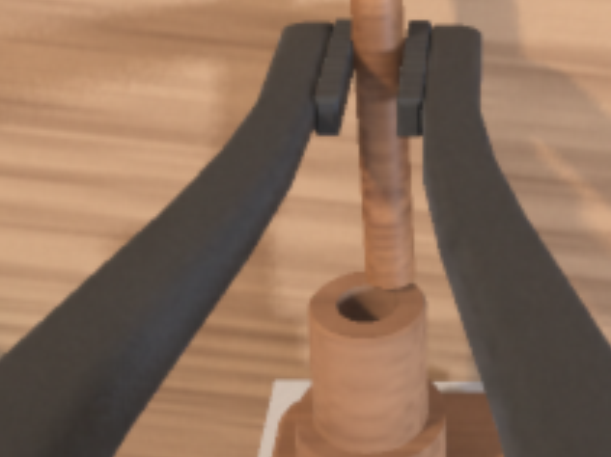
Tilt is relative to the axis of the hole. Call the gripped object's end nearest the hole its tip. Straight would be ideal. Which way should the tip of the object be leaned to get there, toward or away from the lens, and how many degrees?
Away from the lens, 8°
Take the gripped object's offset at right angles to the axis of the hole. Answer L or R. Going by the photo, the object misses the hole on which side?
R
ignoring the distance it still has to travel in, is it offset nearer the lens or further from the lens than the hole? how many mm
further from the lens, 3.4 mm
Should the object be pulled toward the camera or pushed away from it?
pulled
